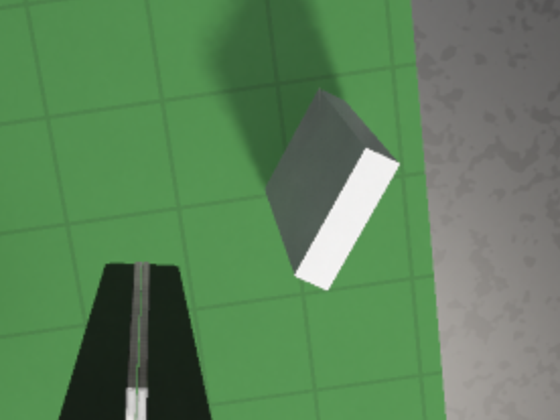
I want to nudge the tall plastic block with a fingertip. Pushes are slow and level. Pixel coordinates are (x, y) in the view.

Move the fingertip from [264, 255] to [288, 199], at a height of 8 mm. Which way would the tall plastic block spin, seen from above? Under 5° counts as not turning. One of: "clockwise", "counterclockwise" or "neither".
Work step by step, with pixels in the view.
In the view, it goes mostly up.
The center of mass is at [322, 178]. Projected to the push's height, it's at [308, 152].
The push's line passes through the center of mass.
Pushing up, through the center of mass, slides it with almost no turn.
Answer: neither
